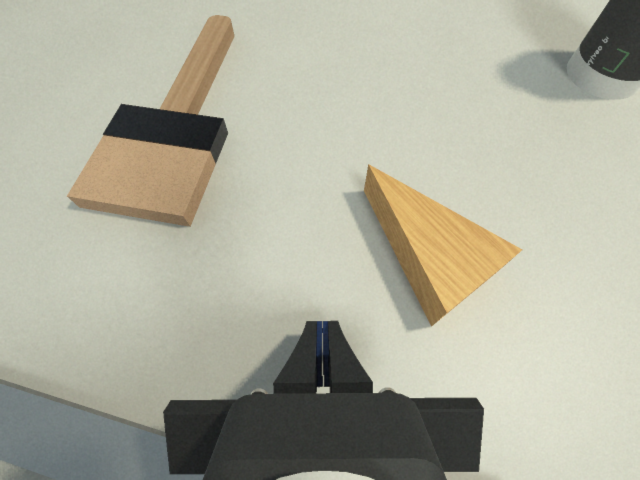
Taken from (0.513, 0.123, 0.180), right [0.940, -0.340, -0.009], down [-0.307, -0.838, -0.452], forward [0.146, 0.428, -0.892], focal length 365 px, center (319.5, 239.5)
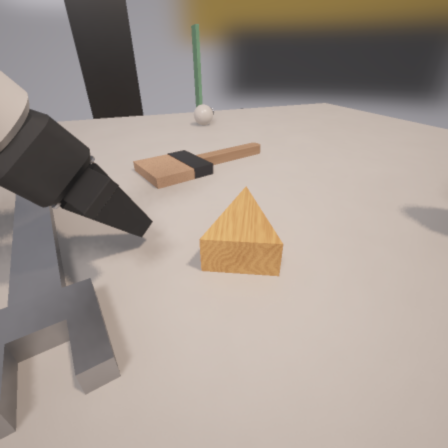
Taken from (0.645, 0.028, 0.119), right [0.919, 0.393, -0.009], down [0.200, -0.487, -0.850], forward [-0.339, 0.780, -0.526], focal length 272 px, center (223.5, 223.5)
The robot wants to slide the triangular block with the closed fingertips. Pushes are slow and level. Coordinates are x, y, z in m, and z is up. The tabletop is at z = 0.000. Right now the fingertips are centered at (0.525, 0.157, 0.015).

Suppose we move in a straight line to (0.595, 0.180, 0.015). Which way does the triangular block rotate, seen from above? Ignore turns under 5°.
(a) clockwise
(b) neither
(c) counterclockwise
b

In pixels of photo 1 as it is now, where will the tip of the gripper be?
(436, 243)

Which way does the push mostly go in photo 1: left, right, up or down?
right

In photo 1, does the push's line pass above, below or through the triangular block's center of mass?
Through it
